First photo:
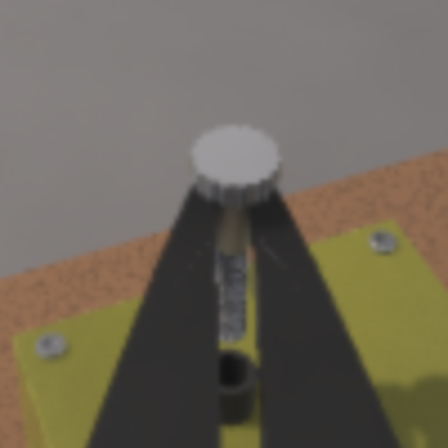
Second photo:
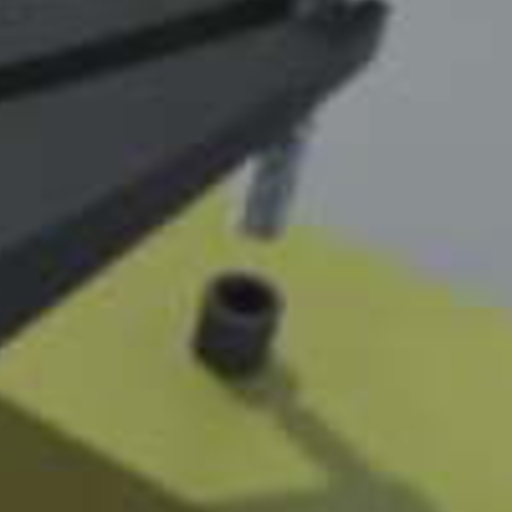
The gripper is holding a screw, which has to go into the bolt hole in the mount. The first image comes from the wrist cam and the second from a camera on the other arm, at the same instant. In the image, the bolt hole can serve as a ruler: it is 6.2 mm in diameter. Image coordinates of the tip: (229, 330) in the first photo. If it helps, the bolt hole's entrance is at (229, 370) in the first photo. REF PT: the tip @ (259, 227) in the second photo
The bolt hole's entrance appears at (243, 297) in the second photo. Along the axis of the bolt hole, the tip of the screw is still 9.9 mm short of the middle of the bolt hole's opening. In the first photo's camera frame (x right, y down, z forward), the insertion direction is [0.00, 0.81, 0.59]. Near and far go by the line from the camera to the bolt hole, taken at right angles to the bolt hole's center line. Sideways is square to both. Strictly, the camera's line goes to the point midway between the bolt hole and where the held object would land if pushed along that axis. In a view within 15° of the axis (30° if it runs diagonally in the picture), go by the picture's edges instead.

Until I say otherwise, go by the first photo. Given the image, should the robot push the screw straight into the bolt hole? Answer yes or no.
Yes. It's lined up and straight, so push it straight in.

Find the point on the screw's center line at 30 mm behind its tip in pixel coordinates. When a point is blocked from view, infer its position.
(234, 188)

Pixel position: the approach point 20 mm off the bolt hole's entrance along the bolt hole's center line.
(232, 285)

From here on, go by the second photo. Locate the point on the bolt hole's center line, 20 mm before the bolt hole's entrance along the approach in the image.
(282, 152)

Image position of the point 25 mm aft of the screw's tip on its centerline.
(313, 24)

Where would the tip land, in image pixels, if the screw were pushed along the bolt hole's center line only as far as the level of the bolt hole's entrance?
(240, 296)

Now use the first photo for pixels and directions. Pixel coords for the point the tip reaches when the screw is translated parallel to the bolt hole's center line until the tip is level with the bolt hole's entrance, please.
(227, 371)

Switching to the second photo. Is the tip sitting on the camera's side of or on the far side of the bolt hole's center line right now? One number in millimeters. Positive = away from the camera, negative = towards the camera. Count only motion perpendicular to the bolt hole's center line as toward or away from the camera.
0
